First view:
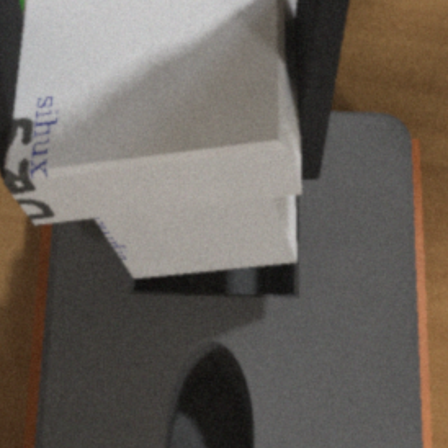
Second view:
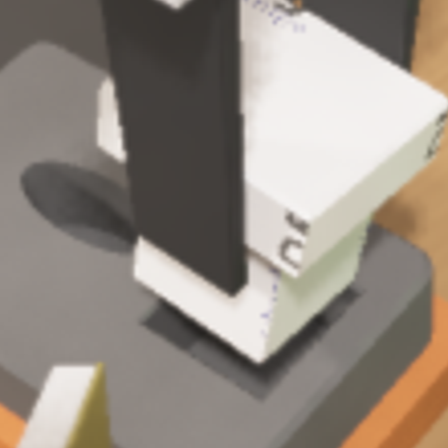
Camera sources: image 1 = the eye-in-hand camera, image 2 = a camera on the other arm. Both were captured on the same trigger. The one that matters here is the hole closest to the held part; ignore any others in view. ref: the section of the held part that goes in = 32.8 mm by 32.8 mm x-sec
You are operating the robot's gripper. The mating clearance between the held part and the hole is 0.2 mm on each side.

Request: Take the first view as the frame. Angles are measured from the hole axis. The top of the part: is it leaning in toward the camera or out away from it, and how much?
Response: Out away from the camera, 8 degrees
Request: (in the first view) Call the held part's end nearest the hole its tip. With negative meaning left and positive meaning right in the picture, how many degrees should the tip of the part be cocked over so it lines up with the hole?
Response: -14°
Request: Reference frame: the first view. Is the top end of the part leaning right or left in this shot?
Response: Left.
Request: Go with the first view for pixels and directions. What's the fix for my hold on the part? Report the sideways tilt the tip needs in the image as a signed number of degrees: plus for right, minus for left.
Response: -14°
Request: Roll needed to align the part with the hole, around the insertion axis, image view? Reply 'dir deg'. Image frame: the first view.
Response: cw 2
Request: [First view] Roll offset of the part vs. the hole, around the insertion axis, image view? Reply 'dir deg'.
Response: ccw 2
